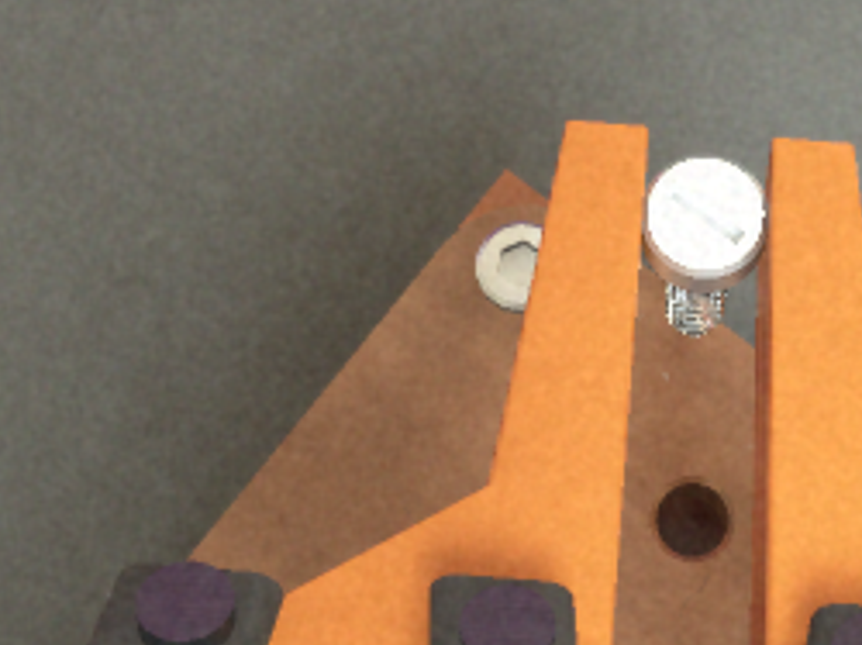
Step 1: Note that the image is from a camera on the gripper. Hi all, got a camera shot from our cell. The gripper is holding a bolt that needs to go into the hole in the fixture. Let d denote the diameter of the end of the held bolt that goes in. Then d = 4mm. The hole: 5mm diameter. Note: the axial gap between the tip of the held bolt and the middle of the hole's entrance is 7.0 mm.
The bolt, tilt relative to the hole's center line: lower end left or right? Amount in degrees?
1.5° right

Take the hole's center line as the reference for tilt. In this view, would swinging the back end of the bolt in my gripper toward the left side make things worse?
Yes

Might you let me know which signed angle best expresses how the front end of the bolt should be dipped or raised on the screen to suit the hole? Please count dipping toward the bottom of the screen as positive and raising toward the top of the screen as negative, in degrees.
-1.9°

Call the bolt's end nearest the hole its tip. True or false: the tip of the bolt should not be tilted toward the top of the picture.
False

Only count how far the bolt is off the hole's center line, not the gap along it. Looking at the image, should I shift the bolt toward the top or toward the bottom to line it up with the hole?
Shift it toward the bottom of the image.

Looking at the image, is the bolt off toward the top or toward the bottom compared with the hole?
It's off toward the top of the image.
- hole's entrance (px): x=692, y=518
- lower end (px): x=694, y=308
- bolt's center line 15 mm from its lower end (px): x=701, y=247
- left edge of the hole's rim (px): x=656, y=518
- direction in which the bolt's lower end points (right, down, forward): [-0.05, 0.37, 0.93]
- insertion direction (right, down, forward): [-0.07, 0.34, 0.94]
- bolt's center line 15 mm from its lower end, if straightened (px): x=707, y=255
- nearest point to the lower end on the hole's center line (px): x=698, y=504
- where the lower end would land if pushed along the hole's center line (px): x=688, y=330
